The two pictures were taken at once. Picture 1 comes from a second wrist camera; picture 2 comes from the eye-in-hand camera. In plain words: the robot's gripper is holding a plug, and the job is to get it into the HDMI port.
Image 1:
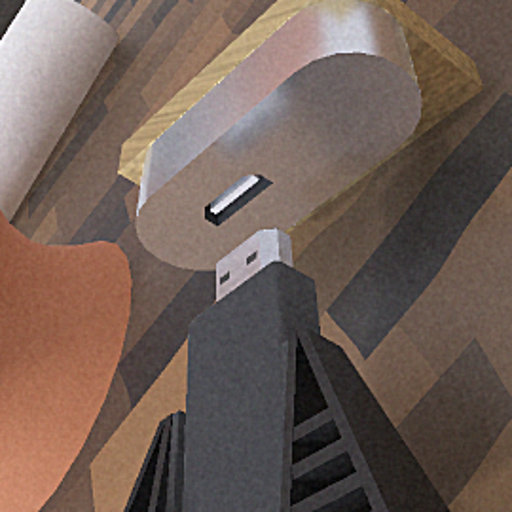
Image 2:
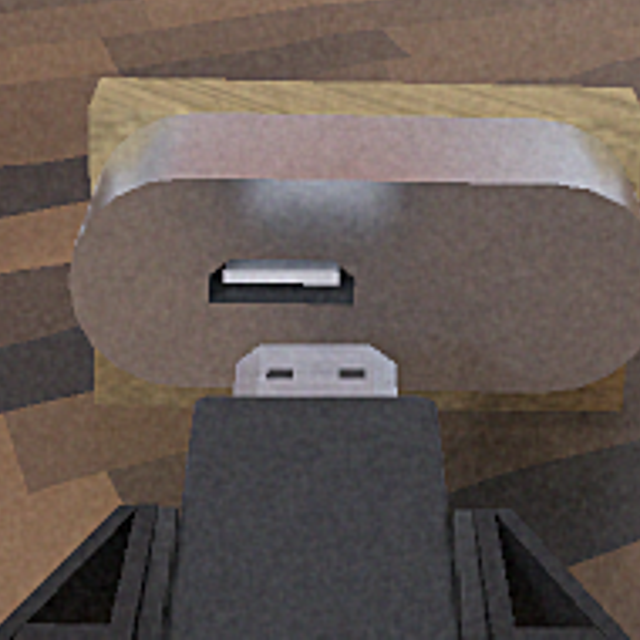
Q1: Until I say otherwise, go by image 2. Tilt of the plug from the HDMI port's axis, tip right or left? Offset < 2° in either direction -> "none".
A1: none
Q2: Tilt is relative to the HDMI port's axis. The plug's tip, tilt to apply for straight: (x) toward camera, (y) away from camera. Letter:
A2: y
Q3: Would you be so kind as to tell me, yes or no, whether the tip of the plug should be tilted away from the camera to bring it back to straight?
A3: Yes
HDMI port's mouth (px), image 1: x=234, y=198
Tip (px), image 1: x=248, y=251
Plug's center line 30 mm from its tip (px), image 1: x=255, y=441
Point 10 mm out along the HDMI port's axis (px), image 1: x=233, y=244
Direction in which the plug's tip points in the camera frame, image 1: [-0.03, -0.61, 0.79]
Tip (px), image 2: x=315, y=365
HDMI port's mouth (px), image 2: x=281, y=281
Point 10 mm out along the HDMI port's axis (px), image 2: x=277, y=341
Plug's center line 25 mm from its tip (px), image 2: x=313, y=580
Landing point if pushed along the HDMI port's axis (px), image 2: x=318, y=282
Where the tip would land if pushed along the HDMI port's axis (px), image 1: x=248, y=187
